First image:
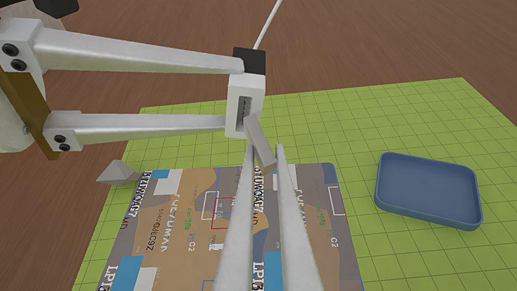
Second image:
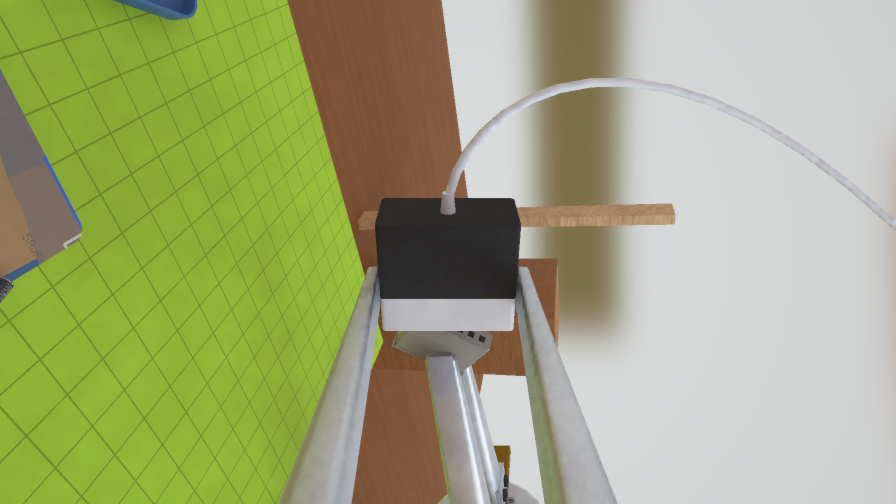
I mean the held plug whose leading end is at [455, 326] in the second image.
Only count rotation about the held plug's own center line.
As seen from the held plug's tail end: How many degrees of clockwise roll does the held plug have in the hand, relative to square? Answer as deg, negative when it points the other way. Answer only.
2.6

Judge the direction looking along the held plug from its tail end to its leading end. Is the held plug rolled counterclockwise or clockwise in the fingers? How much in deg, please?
Clockwise, 2.6°

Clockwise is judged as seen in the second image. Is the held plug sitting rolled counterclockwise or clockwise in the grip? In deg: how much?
Counterclockwise, 2.6°
